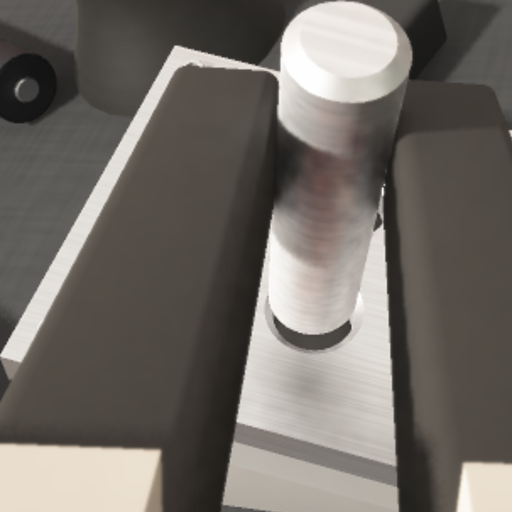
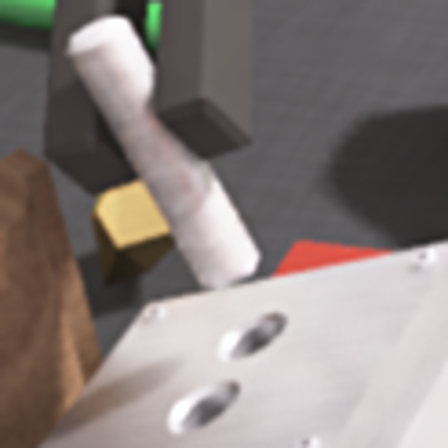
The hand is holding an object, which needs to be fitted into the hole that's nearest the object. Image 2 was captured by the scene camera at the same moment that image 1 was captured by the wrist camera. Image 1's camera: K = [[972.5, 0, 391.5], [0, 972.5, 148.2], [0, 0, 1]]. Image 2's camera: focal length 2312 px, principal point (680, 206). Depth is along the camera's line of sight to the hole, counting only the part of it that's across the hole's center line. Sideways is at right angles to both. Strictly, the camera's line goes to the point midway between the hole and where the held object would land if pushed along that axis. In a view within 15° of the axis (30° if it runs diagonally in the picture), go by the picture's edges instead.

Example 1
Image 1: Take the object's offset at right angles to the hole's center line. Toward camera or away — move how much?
5.0 mm away from the camera.
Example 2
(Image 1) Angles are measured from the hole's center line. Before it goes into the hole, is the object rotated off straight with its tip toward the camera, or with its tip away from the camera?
It's rotated with its tip away from the camera.
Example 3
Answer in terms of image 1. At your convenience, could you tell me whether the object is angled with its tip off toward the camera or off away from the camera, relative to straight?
Away
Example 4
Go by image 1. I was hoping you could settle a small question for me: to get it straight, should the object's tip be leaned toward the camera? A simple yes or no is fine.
Yes
